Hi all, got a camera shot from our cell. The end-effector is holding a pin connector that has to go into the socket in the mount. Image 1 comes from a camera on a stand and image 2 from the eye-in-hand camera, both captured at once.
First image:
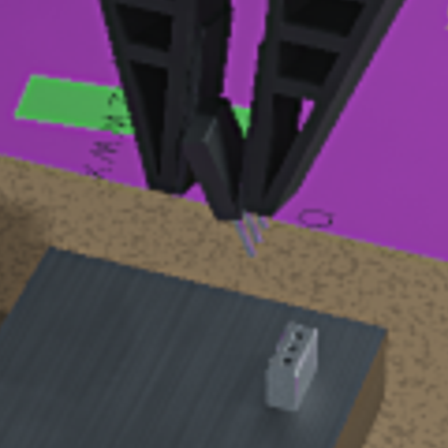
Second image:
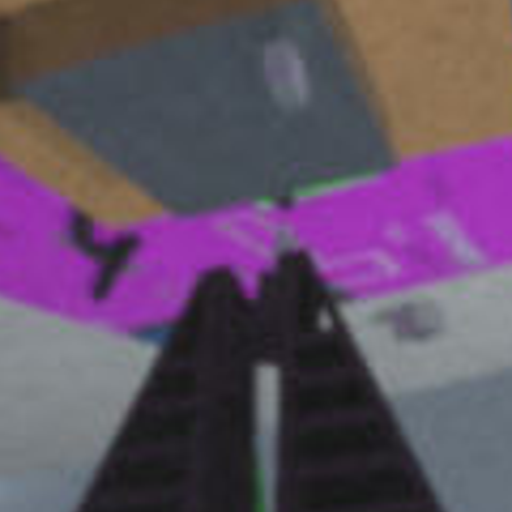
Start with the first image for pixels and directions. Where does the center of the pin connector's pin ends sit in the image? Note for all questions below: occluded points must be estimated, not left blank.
[258, 241]

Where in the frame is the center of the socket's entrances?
[292, 347]

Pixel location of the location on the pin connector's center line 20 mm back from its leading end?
[206, 125]

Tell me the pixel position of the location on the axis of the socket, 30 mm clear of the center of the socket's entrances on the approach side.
[294, 181]

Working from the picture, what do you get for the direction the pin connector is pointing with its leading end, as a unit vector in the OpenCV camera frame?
[0.23, 0.70, 0.68]

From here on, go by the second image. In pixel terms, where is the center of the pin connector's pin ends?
[287, 227]

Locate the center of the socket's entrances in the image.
[288, 95]

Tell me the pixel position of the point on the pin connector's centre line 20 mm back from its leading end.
[266, 357]

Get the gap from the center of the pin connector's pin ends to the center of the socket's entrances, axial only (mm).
20.4 mm

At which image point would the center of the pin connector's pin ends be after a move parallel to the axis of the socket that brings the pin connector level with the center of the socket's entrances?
[269, 107]

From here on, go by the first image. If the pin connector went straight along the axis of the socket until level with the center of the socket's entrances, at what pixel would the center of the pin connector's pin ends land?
[258, 352]

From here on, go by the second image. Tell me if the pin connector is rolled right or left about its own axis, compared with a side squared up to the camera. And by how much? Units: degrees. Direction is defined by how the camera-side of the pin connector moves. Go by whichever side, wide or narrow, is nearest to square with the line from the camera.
Unclear from this view: probably between 38 deg left and 13 deg right. A closer look or another angle would help.

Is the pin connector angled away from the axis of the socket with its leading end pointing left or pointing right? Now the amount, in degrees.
right, 17 deg

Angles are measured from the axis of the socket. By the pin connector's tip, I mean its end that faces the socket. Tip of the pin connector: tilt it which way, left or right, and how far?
17° to the left

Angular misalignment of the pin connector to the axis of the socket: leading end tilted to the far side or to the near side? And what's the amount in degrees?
near side, 8 deg

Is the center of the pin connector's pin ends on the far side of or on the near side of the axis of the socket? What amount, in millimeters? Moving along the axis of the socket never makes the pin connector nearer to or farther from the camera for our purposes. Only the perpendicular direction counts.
far side, 3.1 mm

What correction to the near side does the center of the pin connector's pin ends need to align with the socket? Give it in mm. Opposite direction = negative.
3.1
